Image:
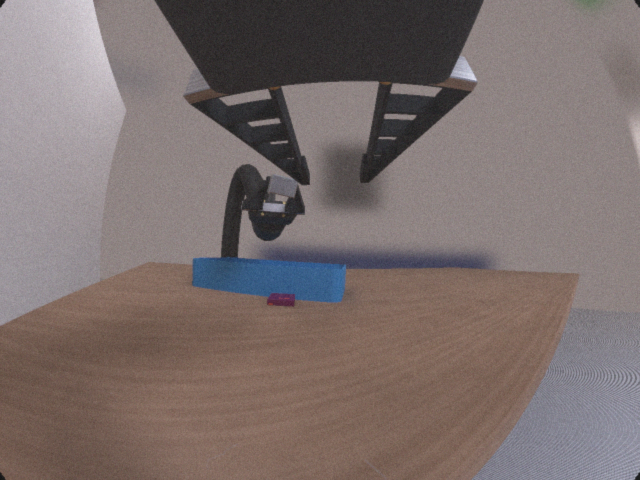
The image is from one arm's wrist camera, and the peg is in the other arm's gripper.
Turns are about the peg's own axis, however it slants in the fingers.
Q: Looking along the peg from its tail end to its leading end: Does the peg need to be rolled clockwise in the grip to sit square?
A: yes
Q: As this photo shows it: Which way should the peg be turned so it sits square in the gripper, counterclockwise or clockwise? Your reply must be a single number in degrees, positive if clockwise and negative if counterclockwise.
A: -8
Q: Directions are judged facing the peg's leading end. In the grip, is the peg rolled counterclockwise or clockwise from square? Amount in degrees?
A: clockwise, 8°
